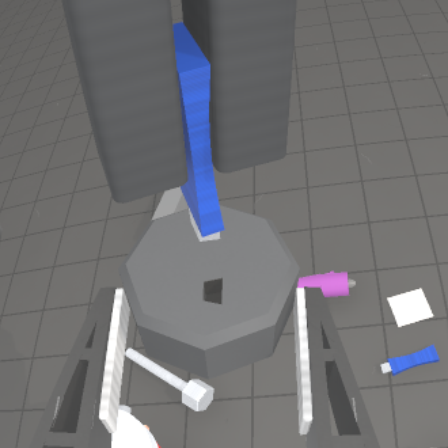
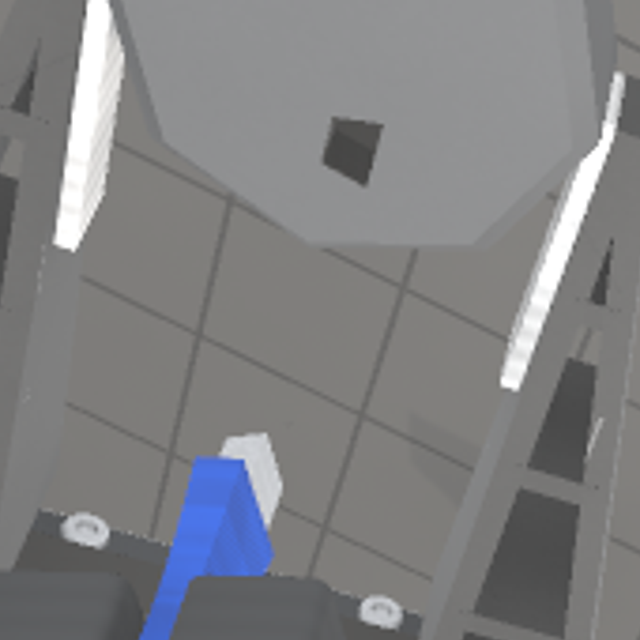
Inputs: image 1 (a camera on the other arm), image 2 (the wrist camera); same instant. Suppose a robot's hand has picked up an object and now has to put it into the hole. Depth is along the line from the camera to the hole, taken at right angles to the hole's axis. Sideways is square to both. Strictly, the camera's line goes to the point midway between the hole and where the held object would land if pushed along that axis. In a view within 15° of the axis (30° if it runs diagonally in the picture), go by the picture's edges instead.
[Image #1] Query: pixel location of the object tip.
(204, 229)
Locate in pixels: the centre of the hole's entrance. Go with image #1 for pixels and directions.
(212, 290)
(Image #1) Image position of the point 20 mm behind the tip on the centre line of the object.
(192, 136)
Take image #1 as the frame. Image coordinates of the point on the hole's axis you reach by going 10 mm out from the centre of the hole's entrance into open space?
(210, 262)
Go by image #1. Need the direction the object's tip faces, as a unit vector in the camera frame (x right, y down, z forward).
[0.02, 0.46, 0.89]
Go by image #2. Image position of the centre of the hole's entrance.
(350, 148)
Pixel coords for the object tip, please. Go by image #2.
(254, 458)
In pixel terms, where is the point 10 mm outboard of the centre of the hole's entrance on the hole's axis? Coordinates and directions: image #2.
(325, 219)
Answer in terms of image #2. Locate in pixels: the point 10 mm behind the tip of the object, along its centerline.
(217, 556)
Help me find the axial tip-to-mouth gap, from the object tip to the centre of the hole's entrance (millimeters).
29.4
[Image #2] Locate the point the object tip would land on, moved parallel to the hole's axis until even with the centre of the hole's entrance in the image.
(335, 226)
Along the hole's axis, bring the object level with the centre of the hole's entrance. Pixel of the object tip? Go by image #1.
(213, 324)
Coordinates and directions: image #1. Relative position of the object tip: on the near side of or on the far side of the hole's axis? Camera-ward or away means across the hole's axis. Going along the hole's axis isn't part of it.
Near side
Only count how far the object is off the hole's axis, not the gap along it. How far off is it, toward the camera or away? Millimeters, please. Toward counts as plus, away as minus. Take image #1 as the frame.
+8.3 mm
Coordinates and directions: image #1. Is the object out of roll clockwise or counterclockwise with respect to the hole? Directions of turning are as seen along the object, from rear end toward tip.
Counterclockwise
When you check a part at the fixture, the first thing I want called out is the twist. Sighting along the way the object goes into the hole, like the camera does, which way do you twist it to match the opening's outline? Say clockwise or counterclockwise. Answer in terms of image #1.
clockwise
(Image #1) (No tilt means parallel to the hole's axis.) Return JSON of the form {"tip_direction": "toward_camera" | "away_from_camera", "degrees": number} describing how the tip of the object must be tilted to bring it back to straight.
{"tip_direction": "toward_camera", "degrees": 3}
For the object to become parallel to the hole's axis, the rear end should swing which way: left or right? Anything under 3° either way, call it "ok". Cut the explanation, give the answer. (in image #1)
ok
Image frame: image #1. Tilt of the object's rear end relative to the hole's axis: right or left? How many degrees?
2° left
